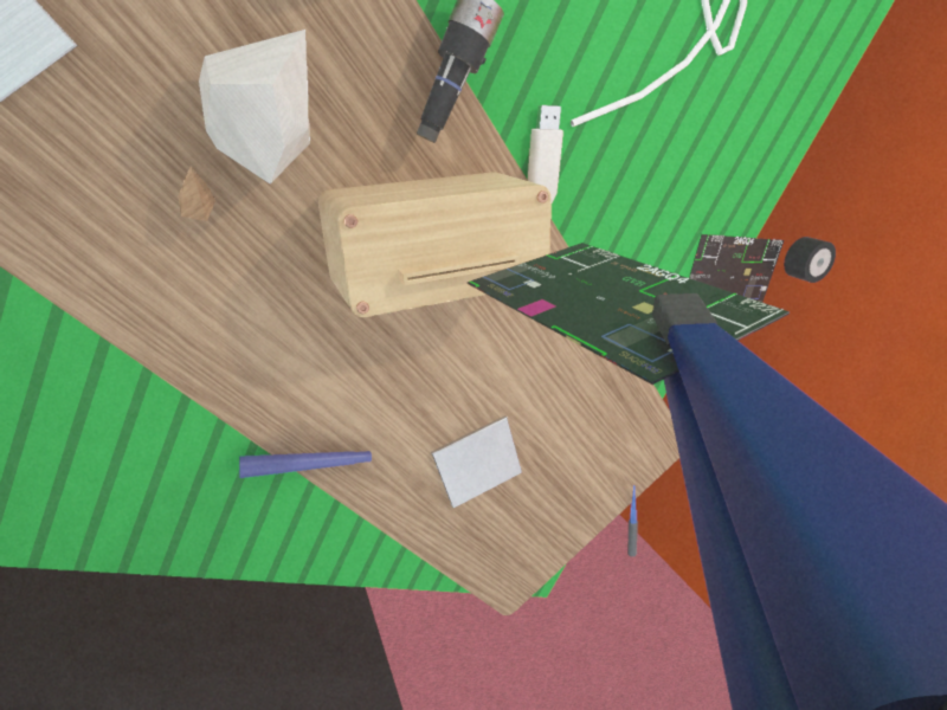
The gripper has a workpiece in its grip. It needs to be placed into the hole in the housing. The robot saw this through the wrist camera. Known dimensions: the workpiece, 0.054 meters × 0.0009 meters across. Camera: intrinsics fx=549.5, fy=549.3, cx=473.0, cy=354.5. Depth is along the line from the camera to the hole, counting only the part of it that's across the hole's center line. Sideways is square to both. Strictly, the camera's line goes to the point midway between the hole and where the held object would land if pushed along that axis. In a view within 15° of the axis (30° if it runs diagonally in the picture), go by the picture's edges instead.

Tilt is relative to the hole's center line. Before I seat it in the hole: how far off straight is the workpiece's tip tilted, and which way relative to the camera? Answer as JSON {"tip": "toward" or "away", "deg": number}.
{"tip": "toward", "deg": 8}
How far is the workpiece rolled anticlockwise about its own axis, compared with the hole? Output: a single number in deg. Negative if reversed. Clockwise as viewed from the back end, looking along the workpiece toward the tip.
5
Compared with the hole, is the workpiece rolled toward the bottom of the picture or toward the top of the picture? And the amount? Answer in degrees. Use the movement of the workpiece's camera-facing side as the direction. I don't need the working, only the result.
Down, 5°
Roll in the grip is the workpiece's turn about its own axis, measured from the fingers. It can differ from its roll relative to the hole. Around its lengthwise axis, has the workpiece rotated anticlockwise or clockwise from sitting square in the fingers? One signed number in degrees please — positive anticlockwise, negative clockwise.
0
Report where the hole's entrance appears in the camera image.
[463, 269]
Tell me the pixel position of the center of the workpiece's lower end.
[527, 262]
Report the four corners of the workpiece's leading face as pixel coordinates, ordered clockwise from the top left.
[470, 280], [579, 243], [579, 245], [470, 282]
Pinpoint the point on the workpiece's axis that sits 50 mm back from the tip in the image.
[624, 303]
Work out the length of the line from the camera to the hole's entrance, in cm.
26.1 cm
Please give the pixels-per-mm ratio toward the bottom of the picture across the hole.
2.1
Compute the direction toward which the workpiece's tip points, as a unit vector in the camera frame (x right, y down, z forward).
[-0.53, -0.38, 0.76]
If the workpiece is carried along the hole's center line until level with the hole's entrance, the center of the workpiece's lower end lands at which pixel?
[472, 232]
